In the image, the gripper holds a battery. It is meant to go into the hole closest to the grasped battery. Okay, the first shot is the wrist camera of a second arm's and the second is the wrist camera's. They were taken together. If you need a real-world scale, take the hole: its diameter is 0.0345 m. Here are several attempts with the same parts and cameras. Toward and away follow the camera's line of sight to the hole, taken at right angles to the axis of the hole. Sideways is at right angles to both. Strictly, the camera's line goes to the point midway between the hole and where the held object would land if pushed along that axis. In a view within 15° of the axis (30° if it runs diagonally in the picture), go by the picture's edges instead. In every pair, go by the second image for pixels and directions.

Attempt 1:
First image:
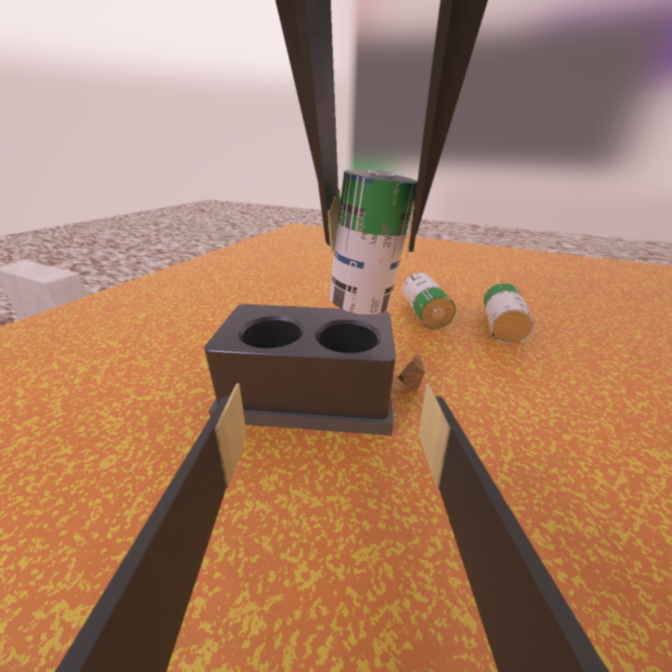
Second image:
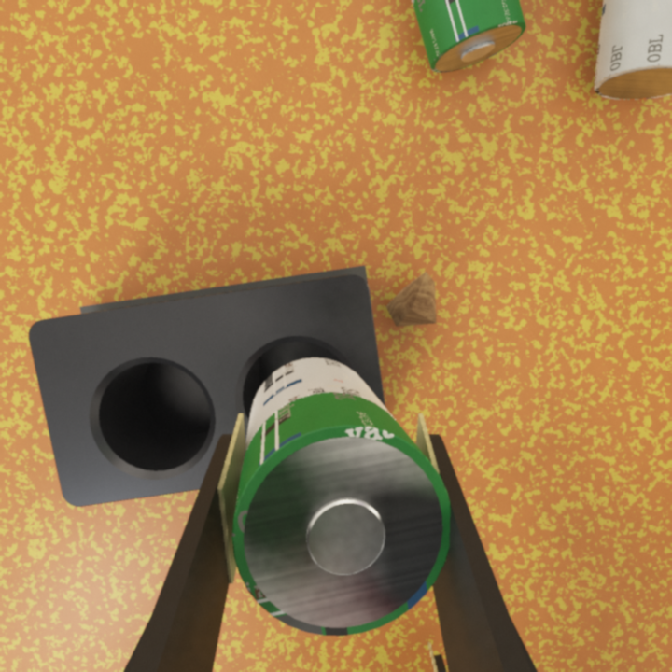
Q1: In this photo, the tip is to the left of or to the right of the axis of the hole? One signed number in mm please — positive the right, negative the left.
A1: 5.6

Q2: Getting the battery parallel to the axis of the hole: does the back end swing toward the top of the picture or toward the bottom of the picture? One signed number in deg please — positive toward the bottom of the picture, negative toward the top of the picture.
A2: 0
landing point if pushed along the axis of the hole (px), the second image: (316, 399)
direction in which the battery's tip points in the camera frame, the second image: [-0.12, -0.12, 0.99]
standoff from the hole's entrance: 22.7 mm

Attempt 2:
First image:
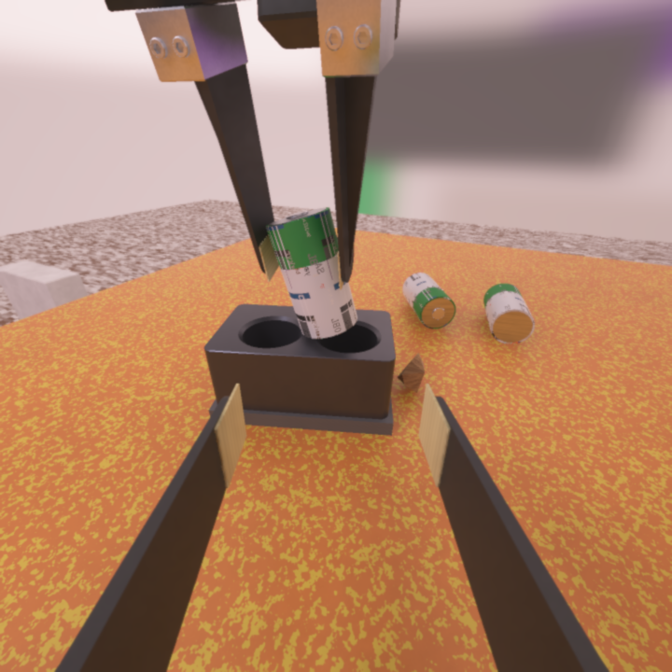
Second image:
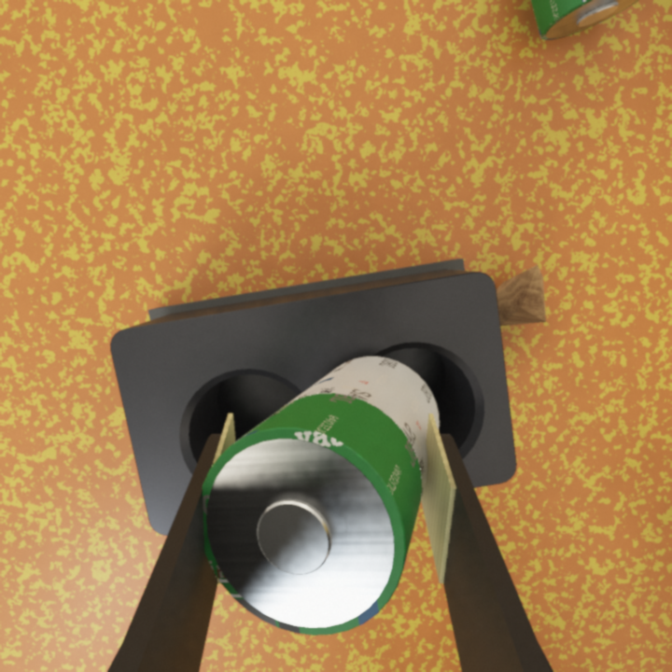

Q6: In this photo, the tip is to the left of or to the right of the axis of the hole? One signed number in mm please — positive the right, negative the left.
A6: -10.2

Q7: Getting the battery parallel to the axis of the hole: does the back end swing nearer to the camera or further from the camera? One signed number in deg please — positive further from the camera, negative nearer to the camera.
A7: 6
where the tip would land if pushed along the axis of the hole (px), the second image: (373, 412)
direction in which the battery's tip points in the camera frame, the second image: [0.27, -0.13, 0.95]
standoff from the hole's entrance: 5.3 mm

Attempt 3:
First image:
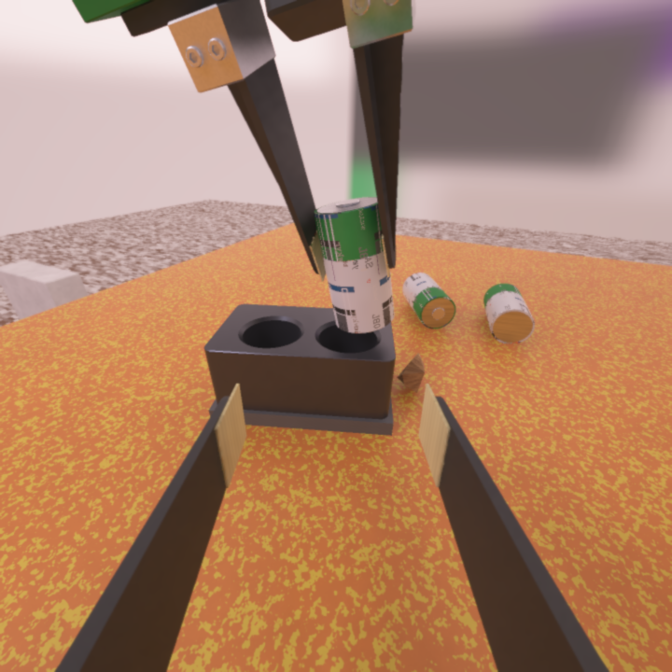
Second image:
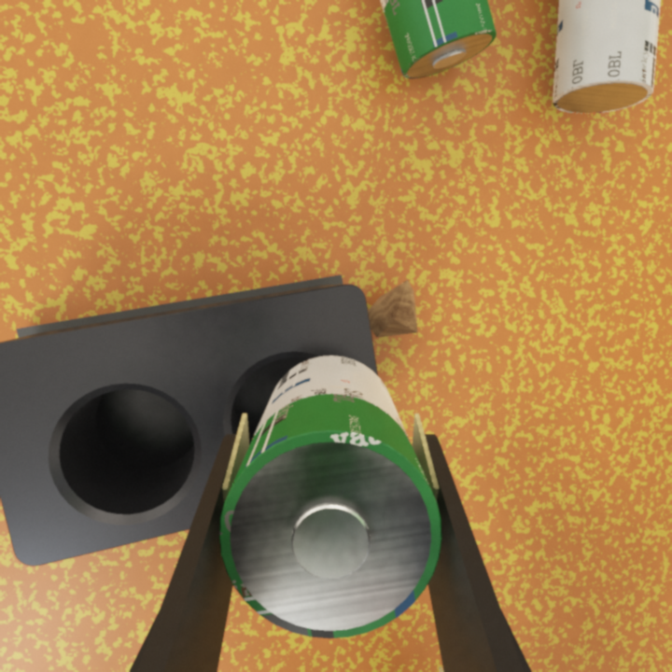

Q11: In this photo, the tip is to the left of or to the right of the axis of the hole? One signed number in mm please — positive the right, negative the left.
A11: 9.0
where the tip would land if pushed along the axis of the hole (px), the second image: (324, 408)
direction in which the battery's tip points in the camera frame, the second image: [-0.01, -0.14, 0.99]
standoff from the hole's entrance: 10.7 mm

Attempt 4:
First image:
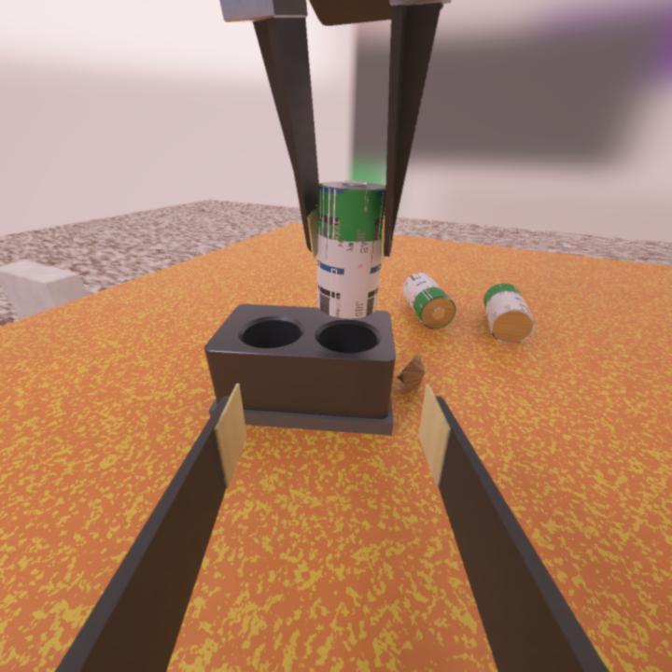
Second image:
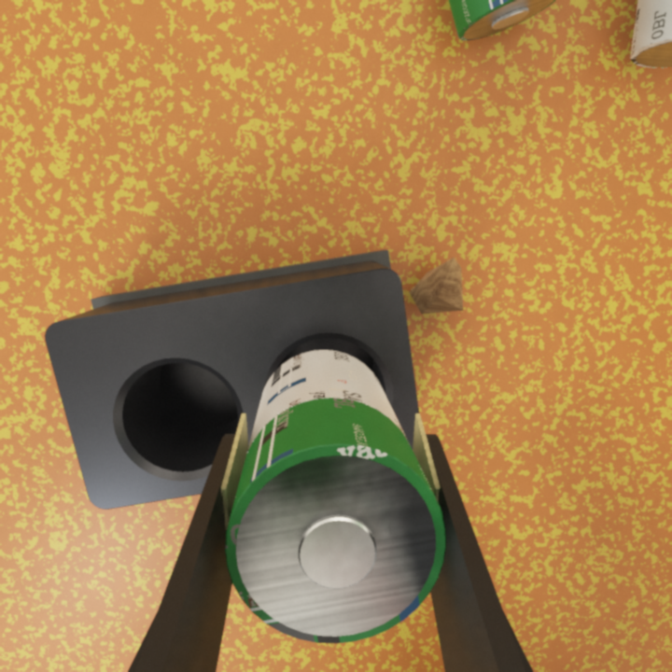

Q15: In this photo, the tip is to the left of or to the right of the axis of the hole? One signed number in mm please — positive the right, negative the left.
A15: -1.6

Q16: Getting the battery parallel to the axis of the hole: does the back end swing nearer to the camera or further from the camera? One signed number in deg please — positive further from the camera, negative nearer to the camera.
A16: 0
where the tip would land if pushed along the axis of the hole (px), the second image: (322, 390)
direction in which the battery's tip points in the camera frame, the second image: [-0.06, -0.20, 0.98]
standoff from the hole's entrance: 17.9 mm

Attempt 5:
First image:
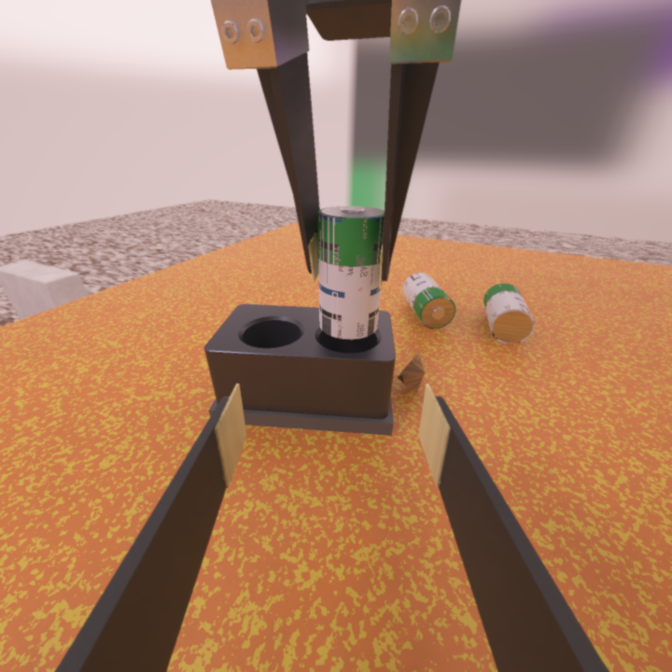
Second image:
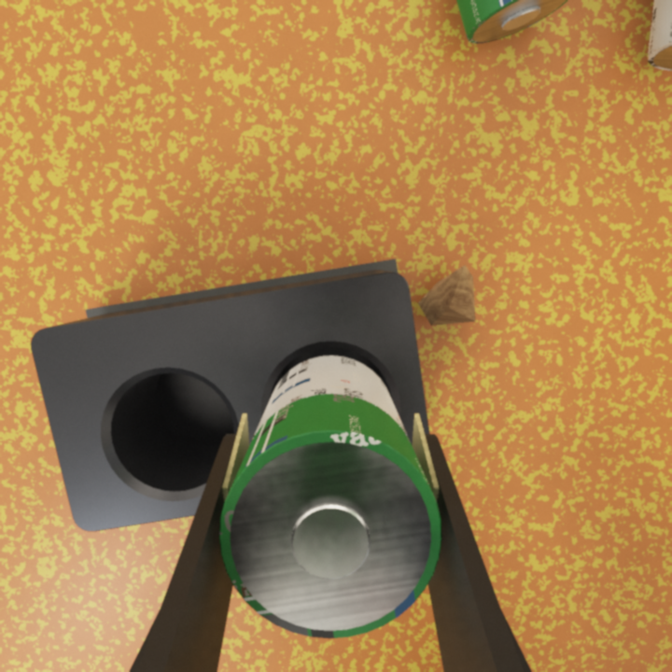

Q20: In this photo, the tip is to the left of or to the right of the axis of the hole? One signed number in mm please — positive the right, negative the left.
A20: 0.0

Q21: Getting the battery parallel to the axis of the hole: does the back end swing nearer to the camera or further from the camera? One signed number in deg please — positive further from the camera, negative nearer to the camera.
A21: 0
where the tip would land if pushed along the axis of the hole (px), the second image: (330, 410)
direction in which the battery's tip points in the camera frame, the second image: [-0.01, -0.14, 0.99]
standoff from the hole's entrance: 6.8 mm
